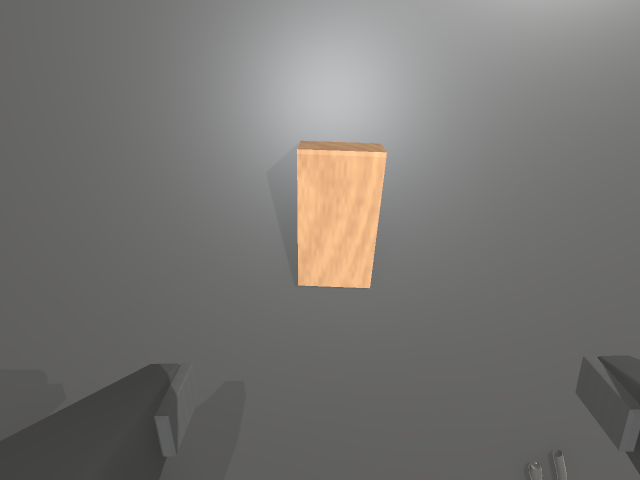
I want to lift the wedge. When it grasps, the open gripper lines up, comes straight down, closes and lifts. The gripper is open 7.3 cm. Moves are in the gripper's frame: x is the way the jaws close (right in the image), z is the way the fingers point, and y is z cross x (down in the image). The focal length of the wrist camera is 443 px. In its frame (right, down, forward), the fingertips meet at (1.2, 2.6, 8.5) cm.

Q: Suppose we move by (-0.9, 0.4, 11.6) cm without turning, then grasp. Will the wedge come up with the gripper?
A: No
